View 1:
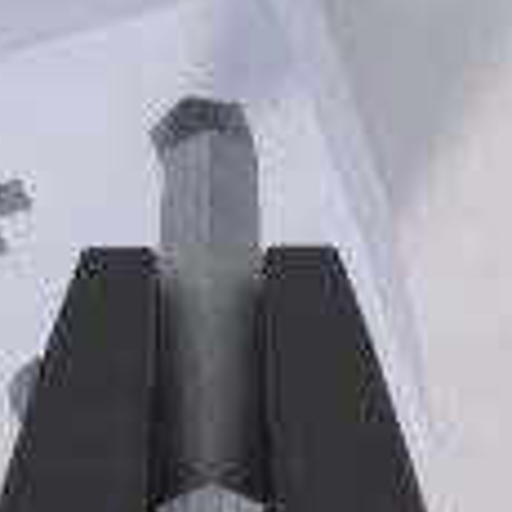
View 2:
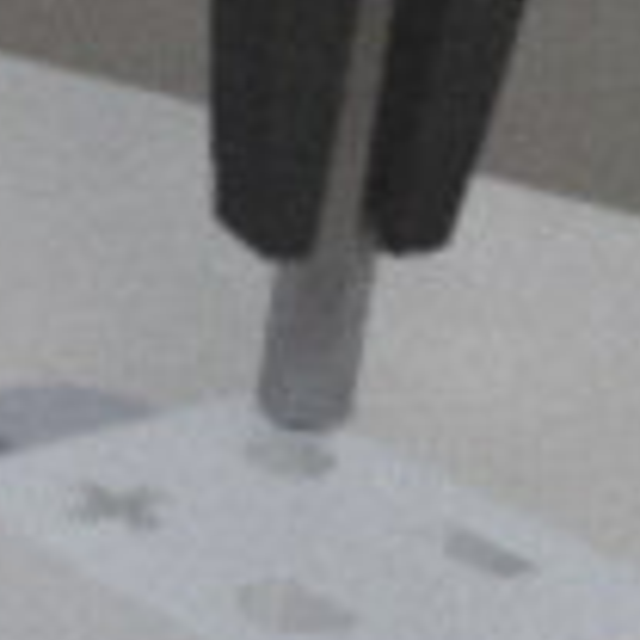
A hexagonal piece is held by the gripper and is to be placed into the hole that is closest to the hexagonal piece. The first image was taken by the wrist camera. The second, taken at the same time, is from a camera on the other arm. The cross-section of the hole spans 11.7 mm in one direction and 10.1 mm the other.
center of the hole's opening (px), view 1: (202, 141)
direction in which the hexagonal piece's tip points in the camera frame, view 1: [-0.02, -0.45, 0.89]
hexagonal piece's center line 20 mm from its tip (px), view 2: (329, 240)
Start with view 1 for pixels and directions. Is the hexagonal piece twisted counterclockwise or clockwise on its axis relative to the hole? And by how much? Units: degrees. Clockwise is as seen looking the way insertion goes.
19° clockwise
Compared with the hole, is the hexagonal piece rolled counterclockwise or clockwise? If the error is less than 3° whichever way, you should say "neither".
clockwise
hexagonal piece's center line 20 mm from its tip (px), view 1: (210, 297)
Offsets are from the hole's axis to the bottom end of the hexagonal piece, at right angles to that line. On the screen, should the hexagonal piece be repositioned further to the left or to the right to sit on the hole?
It should be repositioned further to the left.
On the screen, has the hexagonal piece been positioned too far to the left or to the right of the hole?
It has been positioned too far to the right.
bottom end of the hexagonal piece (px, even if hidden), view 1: (210, 169)
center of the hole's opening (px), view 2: (289, 457)
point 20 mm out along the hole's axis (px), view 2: (315, 283)
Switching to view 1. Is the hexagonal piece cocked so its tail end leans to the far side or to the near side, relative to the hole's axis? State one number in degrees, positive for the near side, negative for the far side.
0
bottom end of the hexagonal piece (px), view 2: (302, 417)
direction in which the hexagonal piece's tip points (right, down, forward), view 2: [-0.10, 0.83, 0.54]
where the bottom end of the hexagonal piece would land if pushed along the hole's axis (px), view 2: (296, 458)
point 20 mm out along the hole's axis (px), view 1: (201, 261)
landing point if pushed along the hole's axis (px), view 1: (210, 143)
